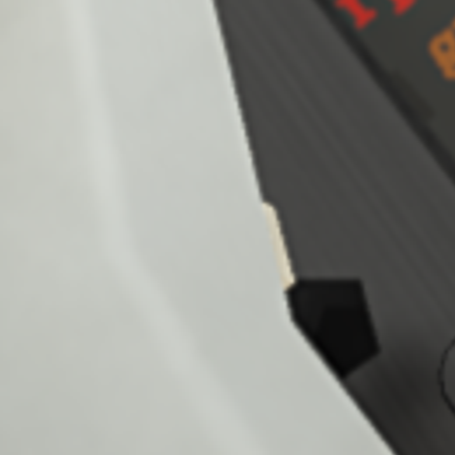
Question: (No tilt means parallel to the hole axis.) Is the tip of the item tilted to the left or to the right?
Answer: The tip is tilted to the right.
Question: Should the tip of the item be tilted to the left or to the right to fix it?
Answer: The tip should be tilted to the left.
